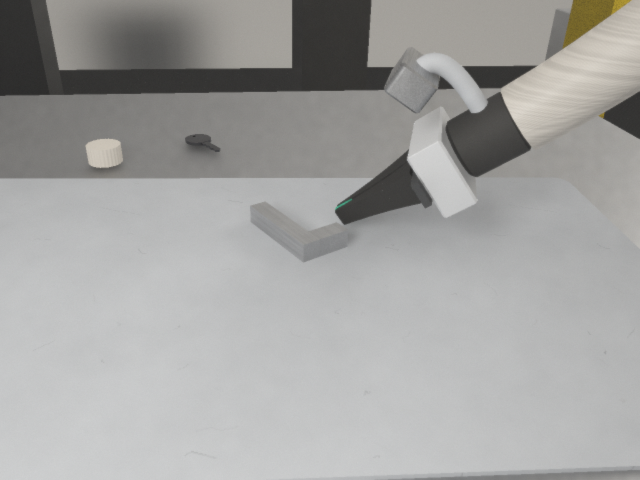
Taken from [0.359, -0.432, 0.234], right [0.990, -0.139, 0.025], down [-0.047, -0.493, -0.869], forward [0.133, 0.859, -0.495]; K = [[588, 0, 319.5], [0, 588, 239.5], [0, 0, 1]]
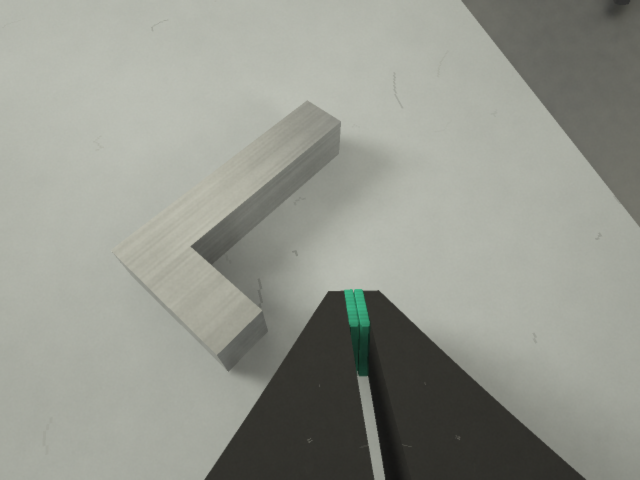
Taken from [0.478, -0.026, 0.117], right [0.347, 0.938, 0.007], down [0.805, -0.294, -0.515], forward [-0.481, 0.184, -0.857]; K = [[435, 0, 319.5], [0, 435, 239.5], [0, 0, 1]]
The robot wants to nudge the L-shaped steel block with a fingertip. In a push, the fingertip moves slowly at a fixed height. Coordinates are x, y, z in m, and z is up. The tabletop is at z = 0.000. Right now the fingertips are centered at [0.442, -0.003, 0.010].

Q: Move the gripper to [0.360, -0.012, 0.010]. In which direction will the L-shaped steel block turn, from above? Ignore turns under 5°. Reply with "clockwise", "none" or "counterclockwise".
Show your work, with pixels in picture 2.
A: The push goes from [352, 312] to [237, 113].
In picture 2, it goes mostly up.
The center of mass is at [233, 221]. Projected to the push's height, it's at [232, 217].
The push's line passes right of the center of mass.
Pushing up, right of the center of mass, turns it counterclockwise.
Answer: counterclockwise

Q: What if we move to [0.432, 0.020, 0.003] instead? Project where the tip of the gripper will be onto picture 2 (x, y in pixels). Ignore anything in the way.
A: [409, 267]

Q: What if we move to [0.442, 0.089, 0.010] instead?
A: [633, 214]
